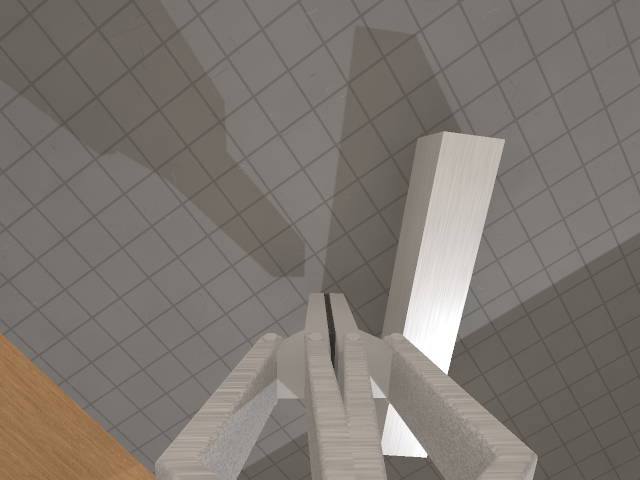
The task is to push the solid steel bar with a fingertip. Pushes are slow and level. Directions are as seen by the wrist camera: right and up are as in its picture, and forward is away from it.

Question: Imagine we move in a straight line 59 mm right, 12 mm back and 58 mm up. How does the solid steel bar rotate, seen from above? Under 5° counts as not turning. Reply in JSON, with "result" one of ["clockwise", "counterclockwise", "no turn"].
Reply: {"result": "clockwise"}
